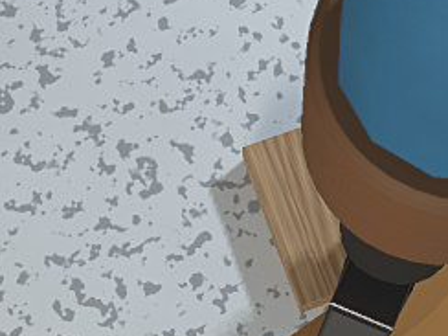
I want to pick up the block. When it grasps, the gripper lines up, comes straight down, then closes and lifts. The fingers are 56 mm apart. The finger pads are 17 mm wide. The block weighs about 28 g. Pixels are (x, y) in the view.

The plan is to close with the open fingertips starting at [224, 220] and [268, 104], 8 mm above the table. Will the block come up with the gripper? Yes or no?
No
